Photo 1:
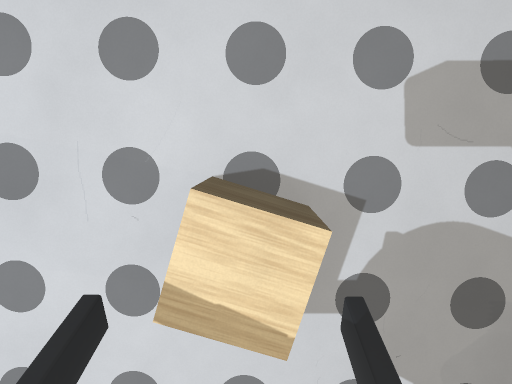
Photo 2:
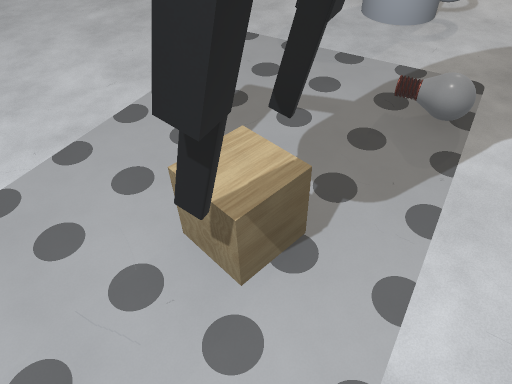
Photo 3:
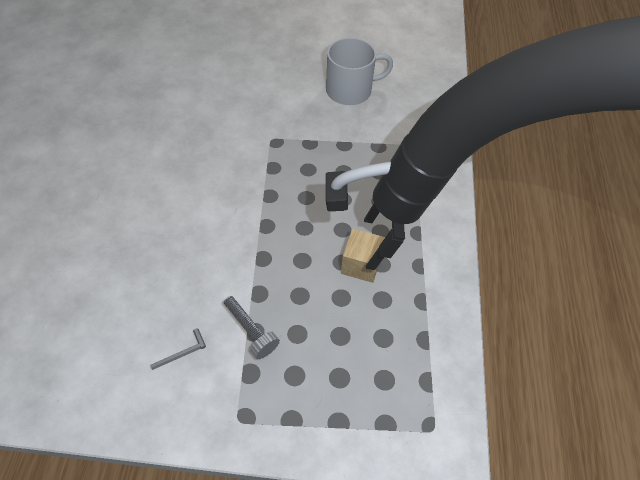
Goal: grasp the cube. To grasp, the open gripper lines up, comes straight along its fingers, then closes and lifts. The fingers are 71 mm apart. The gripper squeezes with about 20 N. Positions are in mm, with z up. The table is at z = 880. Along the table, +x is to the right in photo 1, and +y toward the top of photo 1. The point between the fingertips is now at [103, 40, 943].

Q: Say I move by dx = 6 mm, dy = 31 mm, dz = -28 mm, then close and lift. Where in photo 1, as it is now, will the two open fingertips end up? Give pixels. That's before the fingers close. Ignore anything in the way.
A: [153, 194] and [342, 196]

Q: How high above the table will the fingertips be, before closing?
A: 35 mm

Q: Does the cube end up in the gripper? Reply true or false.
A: false

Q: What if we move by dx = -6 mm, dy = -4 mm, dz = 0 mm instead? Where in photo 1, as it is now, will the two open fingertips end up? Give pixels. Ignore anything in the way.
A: [87, 325] and [322, 327]

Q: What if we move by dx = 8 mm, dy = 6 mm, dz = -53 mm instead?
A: [176, 240] and [329, 241]
